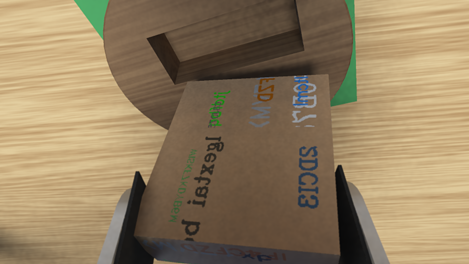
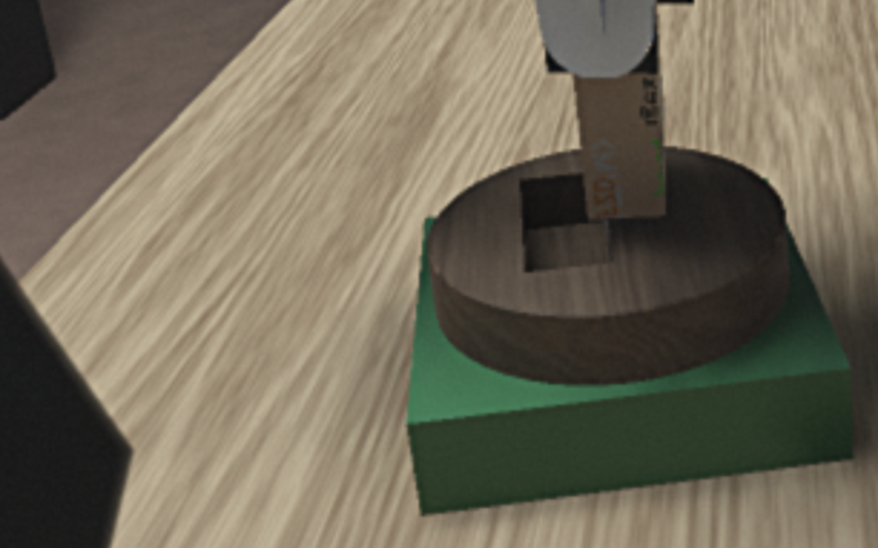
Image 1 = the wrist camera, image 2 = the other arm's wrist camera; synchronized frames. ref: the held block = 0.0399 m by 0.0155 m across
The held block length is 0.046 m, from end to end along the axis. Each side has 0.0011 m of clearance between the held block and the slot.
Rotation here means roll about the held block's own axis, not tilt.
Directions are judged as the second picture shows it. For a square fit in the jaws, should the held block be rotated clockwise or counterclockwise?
clockwise

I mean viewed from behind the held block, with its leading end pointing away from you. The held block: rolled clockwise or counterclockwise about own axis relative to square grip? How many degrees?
counterclockwise, 10°

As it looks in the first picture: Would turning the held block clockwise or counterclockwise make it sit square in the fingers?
clockwise

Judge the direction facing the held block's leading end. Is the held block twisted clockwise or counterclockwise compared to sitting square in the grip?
clockwise

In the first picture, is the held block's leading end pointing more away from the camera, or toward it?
away
